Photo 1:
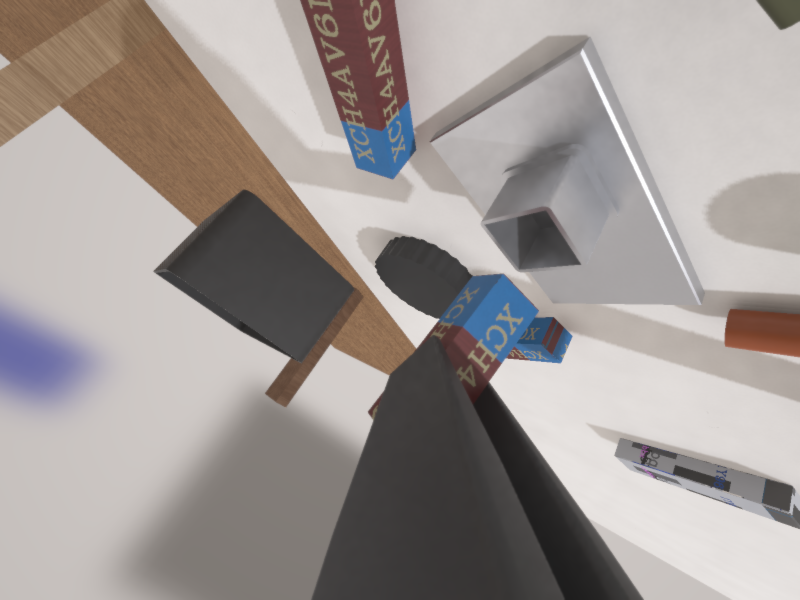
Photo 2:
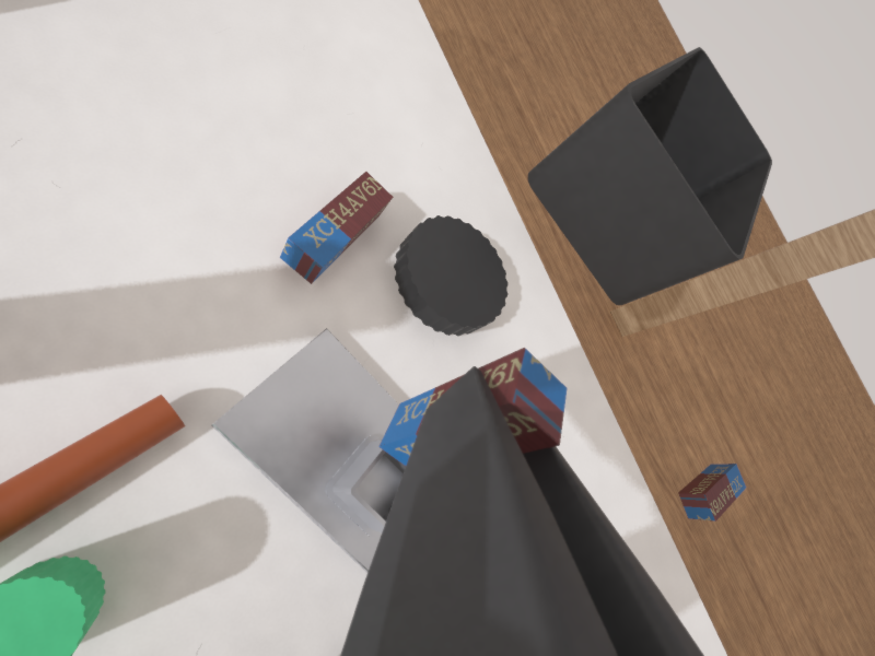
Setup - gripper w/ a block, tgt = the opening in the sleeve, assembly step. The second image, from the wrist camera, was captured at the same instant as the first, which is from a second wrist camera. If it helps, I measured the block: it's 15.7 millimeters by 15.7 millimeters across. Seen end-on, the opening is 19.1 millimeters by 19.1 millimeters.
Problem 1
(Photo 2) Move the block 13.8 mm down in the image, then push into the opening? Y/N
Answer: No. Swing the block's rear end 6° down in the image and 8° closer to the camera, pivoting on its tip. Roll it 11° clockwise, as seen from its rear end. Then make that move, and push it straight in.
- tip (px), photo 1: [504, 291]
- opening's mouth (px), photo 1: [530, 243]
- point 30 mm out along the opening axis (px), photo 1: [481, 336]
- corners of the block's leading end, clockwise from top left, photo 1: [473, 275], [503, 272], [539, 310], [505, 307]
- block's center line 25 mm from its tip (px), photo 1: [454, 359]
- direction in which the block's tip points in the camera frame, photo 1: [0.62, -0.76, 0.19]
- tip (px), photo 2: [408, 438]
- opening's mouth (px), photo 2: [395, 485]
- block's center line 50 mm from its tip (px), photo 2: [536, 396]
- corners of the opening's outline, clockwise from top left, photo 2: [394, 441], [432, 481], [397, 533], [354, 490]
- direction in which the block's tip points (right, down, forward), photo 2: [-0.62, 0.38, 0.68]
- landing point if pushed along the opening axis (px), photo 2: [395, 440]
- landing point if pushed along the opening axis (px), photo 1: [516, 269]

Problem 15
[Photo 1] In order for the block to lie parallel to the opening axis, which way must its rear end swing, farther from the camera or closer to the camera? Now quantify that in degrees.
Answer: closer, 7°

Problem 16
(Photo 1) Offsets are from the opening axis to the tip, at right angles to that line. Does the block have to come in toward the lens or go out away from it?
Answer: in

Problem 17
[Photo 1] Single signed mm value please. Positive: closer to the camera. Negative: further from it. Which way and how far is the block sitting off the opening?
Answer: -13.8
